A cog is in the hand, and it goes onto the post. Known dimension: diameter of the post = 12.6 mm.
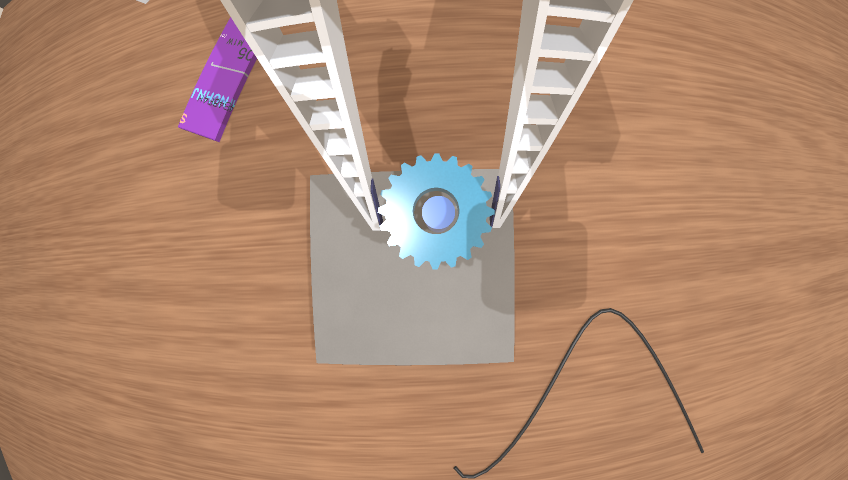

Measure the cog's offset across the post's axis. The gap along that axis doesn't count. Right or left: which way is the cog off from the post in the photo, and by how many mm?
Left, 1.0 mm
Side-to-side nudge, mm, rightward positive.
1.0 mm
